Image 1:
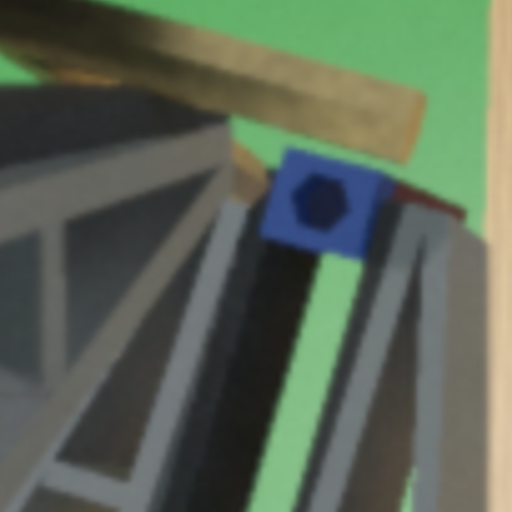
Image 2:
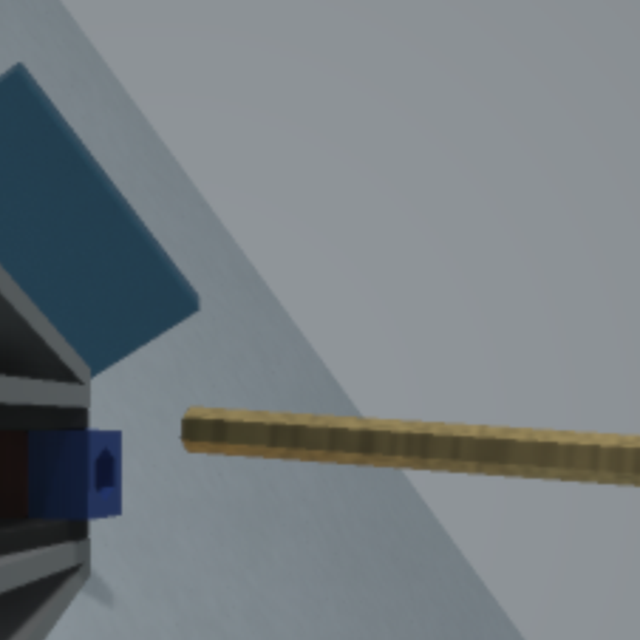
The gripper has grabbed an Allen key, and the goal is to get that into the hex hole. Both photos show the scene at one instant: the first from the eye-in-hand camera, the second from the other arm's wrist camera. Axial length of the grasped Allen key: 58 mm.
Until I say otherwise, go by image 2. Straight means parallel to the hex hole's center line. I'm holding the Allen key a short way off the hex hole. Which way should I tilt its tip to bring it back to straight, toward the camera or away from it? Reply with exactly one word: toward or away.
away
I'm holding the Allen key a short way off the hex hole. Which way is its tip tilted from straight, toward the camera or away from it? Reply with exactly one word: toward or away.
toward
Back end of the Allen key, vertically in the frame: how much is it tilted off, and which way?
4°, down
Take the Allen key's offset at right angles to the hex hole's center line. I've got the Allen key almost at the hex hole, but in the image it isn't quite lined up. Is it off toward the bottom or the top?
top
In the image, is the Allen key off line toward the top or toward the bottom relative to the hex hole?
Toward the top
